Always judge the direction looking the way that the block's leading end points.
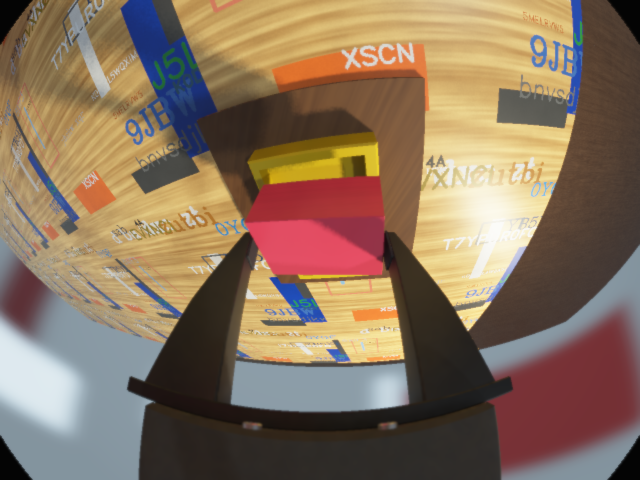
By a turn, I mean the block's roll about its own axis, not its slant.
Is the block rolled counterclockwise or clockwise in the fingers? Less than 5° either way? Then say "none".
Counterclockwise
